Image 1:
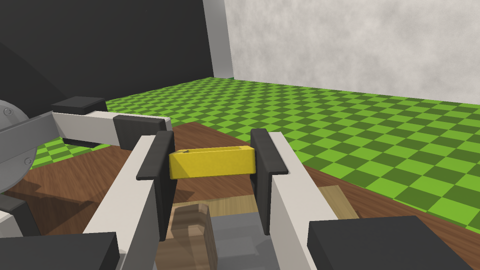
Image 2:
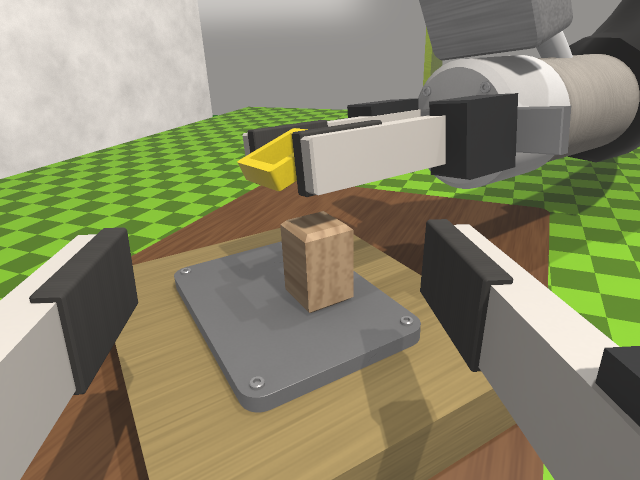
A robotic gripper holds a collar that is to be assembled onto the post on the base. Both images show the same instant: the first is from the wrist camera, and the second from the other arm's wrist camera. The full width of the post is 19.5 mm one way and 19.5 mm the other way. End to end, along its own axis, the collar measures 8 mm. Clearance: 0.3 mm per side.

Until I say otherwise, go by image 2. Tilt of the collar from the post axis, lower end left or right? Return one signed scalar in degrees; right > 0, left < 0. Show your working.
Lower end at (291, 166)
10 mm back along its center line: (280, 142)
If it were straight, that would be at (289, 140)
The difference has a component of 8.8 px left
At about 2.75 px/mm, that's 8.8 / 2.75 = 3.2 mm
Its tail end leans asin(3.2 / 10) = 19° that way, so its lower end points right
Final answer: 19
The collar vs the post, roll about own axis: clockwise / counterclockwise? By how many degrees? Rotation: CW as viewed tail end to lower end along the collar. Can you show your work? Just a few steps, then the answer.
Across its lower end, its midline runs from (261, 185) to (319, 149)
Matched to the post, that would run from (259, 185) to (320, 149)
So it's rolled about 5° counterclockwise
Final answer: 5° counterclockwise
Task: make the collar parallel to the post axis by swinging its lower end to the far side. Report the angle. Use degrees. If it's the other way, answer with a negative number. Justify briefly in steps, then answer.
Lower end at (291, 166)
10 mm back along its center line: (280, 142)
If it were straight, that would be at (289, 140)
The difference has a component of 0.6 px to the near side
At about 0.61 px/mm, that's 0.6 / 0.61 = 1.0 mm
Its tail end leans asin(1.0 / 10) = 6° that way, so its lower end points to the far side
Final answer: -6
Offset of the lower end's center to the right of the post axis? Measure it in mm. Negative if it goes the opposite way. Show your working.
Lower end at (291, 166), post at (315, 221)
Gap along the axis ≈ 17.1 mm
Pushed straight on, it lands at (293, 209)
Its miss has a component of 21.1 px left
Scale that way ≈ 2.66 px/mm
Offset = 21.1 / 2.66 = 7.9 mm
Final answer: -7.9
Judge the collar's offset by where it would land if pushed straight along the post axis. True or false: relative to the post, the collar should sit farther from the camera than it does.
False
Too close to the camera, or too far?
Too far.
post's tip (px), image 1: (180, 216)
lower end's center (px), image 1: (214, 171)
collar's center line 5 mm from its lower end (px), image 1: (213, 157)
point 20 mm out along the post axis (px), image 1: (169, 170)
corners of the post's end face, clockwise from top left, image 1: (164, 207), (202, 203), (197, 227), (155, 231)
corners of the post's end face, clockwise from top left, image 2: (287, 219), (323, 211), (345, 224), (307, 234)
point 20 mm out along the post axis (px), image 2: (313, 168)
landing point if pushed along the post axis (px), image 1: (220, 210)
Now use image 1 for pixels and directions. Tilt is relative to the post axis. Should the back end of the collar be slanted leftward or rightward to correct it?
It should be slanted leftward.
